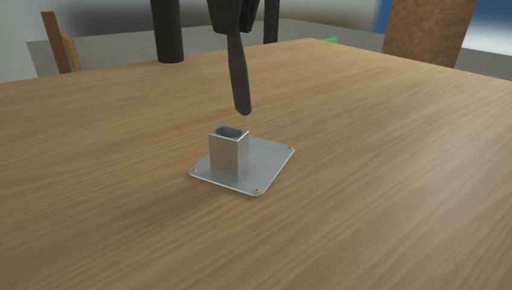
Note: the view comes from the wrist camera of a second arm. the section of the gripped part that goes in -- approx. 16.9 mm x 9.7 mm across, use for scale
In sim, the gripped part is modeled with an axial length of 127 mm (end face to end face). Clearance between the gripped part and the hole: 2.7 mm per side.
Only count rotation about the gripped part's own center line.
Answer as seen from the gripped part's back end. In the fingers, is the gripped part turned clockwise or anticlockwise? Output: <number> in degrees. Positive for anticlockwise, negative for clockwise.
-18
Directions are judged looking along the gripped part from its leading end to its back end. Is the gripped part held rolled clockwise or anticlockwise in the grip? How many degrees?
anticlockwise, 18 degrees
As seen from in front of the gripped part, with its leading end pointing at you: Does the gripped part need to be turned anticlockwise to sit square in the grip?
no
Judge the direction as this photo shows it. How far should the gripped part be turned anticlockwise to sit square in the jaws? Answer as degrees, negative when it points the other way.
18
